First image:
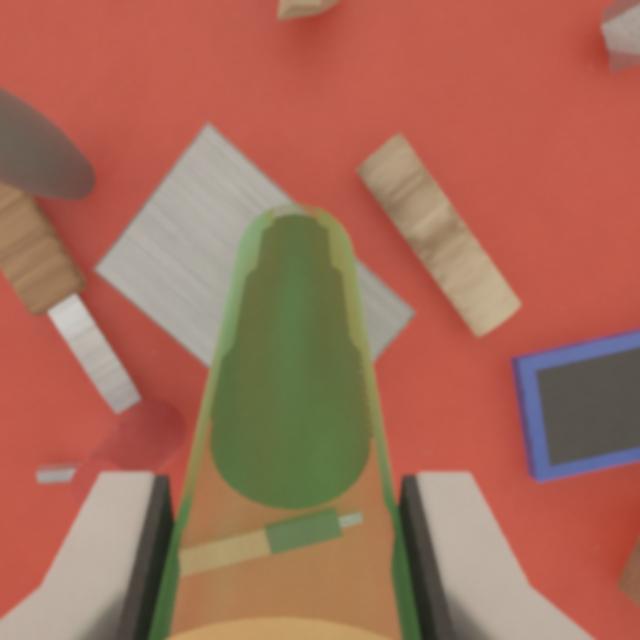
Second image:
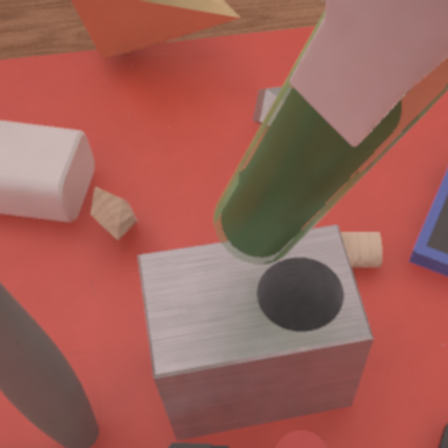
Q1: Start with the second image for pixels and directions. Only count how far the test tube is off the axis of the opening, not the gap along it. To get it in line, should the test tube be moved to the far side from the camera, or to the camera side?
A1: To the camera side, 11 mm.
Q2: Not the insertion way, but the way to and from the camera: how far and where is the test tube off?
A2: 11 mm too far from the camera
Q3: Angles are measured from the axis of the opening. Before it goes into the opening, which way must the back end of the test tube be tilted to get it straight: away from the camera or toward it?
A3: The back end must be tilted 14° away from the camera.
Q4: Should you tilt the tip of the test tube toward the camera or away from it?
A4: toward
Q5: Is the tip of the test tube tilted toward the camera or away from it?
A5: away
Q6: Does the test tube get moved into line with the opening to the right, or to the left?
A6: right
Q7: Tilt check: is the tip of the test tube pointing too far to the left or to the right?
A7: left
